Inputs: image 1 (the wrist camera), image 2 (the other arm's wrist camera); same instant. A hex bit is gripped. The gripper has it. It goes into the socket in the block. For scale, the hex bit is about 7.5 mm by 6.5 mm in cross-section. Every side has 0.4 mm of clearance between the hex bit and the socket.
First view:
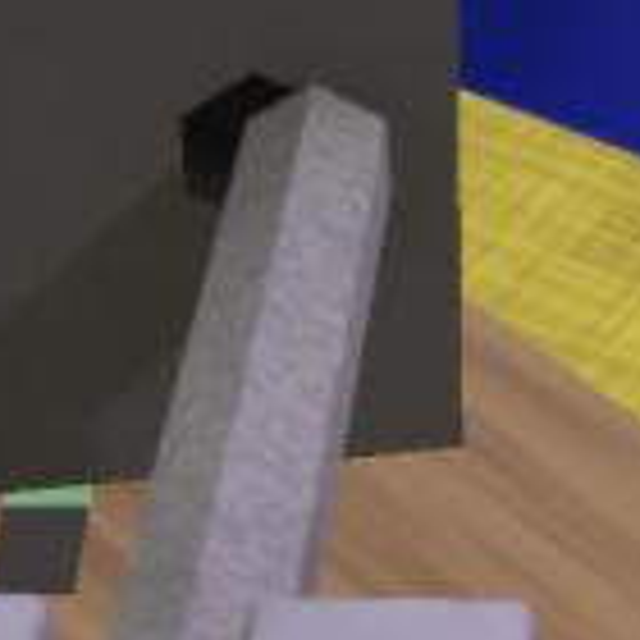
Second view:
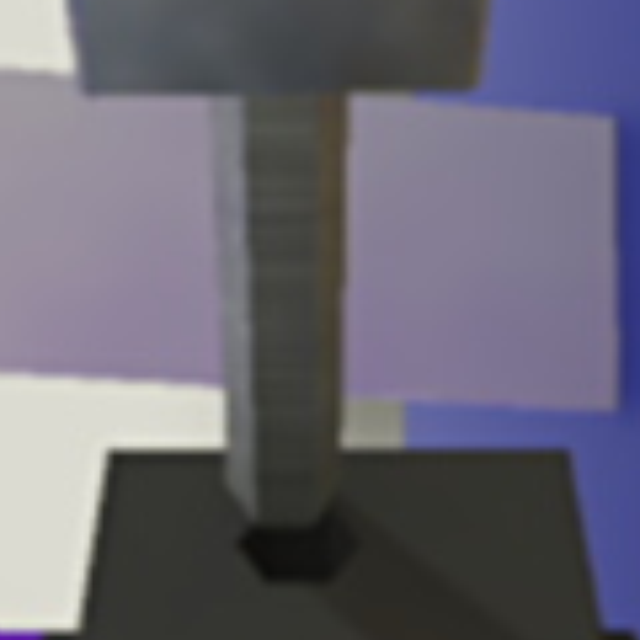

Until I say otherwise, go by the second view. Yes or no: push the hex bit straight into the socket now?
No. Swing the hex bit's back end 14° farther from the camera, pivoting on its tip. Move the hex bit 0.9 mm right and 2.8 mm closer to the camera. Then push it straight in.
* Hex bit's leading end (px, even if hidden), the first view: [321, 151]
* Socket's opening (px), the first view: [258, 149]
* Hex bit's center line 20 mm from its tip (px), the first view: [269, 380]
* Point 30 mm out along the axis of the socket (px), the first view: [352, 502]
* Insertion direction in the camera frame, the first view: [-0.24, -0.61, 0.75]
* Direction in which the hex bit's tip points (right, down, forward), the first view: [0.01, -0.63, 0.78]
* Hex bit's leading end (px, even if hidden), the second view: [284, 485]
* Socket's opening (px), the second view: [298, 543]
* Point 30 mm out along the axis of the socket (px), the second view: [295, 139]
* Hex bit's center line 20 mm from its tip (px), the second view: [281, 282]
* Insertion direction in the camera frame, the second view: [0.00, 0.90, 0.43]
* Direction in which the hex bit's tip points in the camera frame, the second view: [0.00, 0.77, 0.64]
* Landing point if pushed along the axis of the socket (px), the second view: [284, 514]
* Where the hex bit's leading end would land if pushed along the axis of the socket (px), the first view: [314, 127]
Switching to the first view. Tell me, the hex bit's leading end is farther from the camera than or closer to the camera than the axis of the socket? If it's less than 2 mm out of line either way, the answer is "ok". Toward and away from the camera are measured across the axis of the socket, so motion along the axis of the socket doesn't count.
ok
